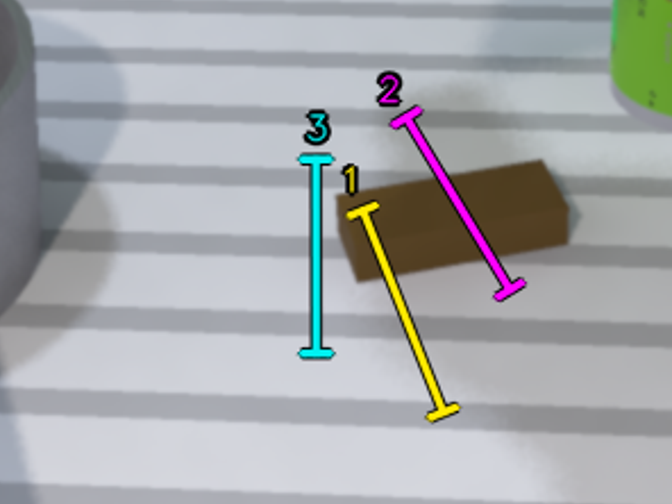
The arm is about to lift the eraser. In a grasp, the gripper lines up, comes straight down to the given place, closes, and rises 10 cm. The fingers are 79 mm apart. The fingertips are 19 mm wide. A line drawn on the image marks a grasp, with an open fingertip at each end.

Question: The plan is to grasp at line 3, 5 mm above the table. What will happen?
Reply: It slips out as the fingers close.
